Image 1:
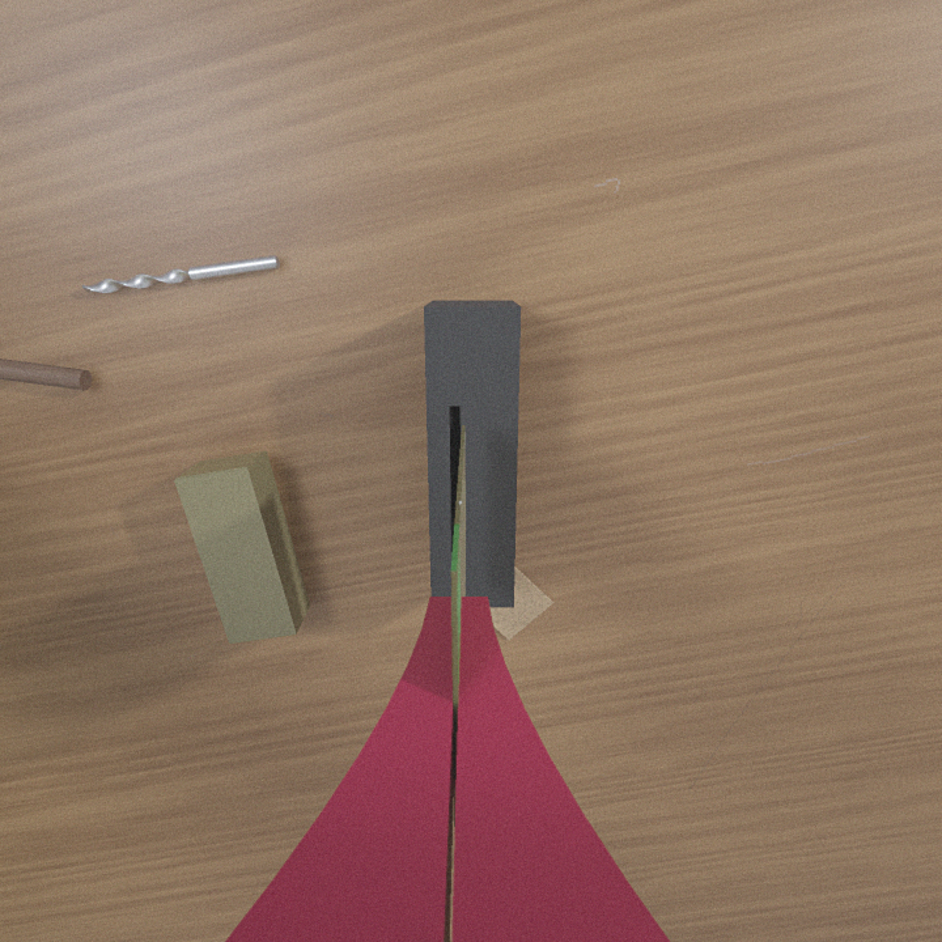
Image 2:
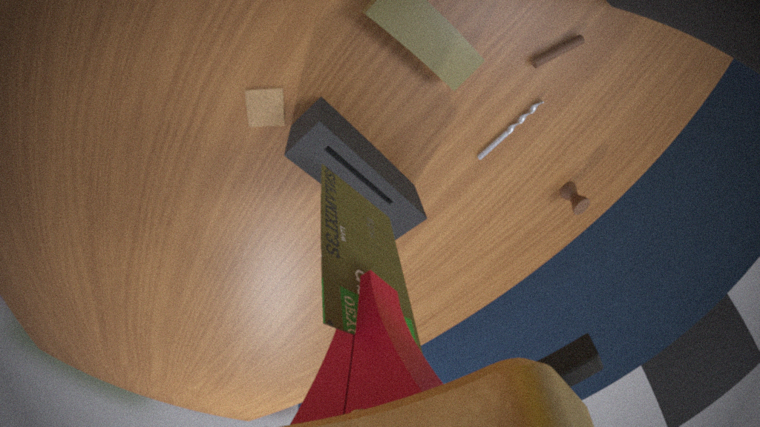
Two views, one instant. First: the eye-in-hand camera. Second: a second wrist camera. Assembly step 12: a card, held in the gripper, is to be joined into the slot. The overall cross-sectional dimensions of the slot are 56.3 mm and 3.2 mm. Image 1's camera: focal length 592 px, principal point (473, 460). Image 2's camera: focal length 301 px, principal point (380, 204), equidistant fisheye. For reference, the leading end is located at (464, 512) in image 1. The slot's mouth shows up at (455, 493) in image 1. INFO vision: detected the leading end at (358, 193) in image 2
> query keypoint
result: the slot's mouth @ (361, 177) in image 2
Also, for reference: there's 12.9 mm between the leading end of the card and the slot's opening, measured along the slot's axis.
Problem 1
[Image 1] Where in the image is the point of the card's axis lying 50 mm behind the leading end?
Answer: (460, 602)
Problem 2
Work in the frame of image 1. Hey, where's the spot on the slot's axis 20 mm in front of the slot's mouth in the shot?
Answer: (453, 518)
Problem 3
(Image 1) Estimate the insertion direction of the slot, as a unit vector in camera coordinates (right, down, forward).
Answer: [0.00, -0.30, 0.95]
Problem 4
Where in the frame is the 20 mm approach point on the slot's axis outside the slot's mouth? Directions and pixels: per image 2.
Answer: (364, 199)
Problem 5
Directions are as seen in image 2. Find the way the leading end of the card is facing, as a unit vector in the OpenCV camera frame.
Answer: [-0.15, -0.65, 0.75]
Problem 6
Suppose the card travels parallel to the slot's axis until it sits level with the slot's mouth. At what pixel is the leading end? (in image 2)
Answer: (356, 179)
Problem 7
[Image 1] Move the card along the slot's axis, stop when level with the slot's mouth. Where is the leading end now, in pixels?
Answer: (464, 497)
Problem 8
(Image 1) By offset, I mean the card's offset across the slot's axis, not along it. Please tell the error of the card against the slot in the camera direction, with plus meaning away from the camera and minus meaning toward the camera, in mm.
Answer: +1.0 mm
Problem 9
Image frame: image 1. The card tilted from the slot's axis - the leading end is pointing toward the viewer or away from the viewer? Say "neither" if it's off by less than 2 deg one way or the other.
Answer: neither
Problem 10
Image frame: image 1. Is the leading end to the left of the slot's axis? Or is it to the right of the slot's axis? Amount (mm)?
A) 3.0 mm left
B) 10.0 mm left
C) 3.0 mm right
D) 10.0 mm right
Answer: C
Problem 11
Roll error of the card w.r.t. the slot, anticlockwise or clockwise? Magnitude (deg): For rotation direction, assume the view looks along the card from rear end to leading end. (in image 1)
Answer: 0 deg
